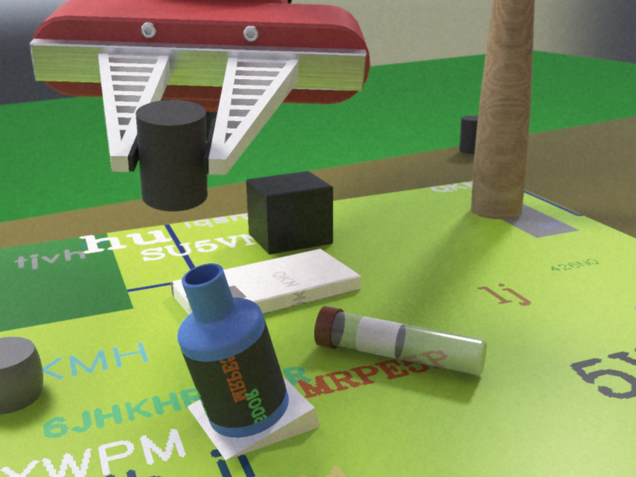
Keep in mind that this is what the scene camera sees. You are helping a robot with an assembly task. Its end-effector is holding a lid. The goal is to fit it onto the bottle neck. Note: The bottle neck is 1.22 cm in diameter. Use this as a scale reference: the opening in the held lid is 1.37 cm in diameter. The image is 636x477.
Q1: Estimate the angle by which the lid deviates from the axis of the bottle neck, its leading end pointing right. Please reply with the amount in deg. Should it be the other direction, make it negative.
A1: -15
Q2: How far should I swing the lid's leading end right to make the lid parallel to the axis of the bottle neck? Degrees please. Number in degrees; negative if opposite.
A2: 15
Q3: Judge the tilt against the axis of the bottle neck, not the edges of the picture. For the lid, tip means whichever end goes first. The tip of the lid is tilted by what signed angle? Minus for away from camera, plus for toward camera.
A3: -7°
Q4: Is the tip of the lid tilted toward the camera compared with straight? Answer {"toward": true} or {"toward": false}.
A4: {"toward": false}
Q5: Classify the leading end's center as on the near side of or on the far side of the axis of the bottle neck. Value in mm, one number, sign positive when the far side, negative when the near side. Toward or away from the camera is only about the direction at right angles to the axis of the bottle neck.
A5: 0.6
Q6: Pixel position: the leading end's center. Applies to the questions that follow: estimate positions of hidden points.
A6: (174, 196)
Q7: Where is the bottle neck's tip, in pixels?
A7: (202, 274)
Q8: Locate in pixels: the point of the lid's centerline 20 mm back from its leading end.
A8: (171, 124)
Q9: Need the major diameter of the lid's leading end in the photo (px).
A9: 66 px
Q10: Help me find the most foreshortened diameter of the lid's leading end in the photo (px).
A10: 30 px
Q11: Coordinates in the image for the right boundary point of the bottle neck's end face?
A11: (222, 267)
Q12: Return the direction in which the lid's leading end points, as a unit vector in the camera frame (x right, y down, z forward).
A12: [-0.03, 0.86, 0.51]
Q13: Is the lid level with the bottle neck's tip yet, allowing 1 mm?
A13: no
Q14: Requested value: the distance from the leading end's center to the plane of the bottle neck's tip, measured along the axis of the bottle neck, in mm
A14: 24.4 mm
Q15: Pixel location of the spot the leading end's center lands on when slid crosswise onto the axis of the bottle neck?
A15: (174, 197)
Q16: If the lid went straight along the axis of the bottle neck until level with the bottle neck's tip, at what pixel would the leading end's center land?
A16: (202, 273)
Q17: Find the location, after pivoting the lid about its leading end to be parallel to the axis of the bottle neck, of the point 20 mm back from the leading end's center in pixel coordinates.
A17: (150, 125)
